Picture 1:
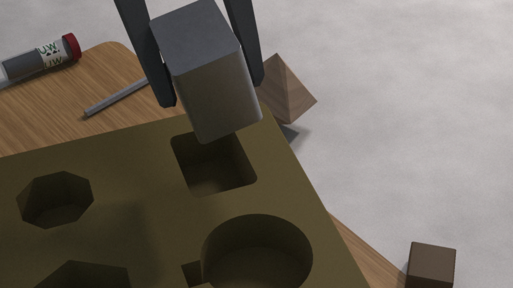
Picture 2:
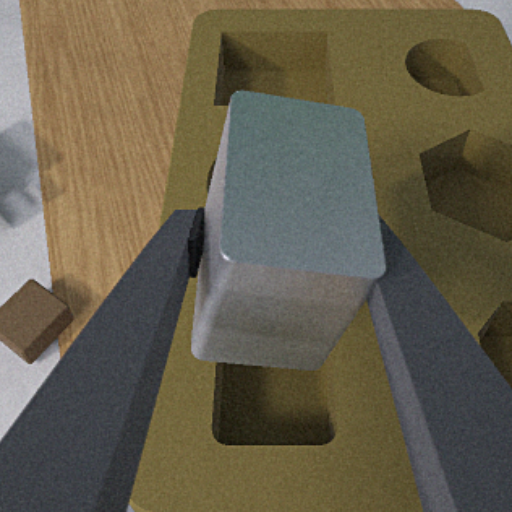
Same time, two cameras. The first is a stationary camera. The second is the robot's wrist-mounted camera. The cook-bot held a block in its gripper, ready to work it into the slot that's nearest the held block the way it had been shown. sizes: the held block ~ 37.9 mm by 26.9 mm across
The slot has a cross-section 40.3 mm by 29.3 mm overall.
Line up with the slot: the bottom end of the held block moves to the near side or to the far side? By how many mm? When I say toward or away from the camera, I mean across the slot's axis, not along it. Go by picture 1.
2.2 mm to the far side
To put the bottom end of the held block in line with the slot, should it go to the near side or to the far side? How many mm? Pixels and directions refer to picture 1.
2.2 mm to the far side
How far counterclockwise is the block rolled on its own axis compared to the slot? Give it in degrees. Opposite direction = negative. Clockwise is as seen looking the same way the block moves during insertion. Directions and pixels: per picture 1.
0
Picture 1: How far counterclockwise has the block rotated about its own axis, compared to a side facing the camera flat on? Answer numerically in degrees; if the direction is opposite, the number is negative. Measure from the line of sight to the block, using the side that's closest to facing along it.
5
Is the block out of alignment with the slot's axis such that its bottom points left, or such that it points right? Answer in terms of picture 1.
right
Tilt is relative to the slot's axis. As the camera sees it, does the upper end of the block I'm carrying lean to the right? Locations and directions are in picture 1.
No
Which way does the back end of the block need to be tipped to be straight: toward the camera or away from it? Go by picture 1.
The back end needs to be tipped away from the camera.
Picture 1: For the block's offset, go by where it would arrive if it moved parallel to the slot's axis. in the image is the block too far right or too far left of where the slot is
too far right
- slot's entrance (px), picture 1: (212, 159)
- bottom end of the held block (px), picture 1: (218, 103)
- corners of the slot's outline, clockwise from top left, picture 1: (167, 137), (229, 122), (260, 182), (193, 199)
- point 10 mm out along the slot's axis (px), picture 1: (211, 142)
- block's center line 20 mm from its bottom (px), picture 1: (204, 67)
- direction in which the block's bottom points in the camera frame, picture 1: [0.22, 0.66, 0.71]
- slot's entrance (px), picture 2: (274, 357)
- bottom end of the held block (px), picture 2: (259, 278)
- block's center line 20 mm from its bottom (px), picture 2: (280, 226)
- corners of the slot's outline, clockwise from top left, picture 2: (221, 284), (327, 284), (338, 445), (210, 445)
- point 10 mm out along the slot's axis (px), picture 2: (274, 339)
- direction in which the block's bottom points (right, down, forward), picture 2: [-0.22, 0.69, 0.69]
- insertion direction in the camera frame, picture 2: [0.00, 0.72, 0.70]
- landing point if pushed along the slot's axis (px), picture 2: (262, 345)
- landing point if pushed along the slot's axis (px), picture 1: (221, 162)
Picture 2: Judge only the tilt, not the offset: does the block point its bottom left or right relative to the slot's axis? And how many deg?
13° left
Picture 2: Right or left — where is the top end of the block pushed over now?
It is pushed over to the right.
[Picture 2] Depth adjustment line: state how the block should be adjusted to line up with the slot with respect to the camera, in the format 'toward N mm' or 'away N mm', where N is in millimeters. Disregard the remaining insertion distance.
toward 3.2 mm
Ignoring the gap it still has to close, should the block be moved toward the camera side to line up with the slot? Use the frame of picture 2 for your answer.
Yes
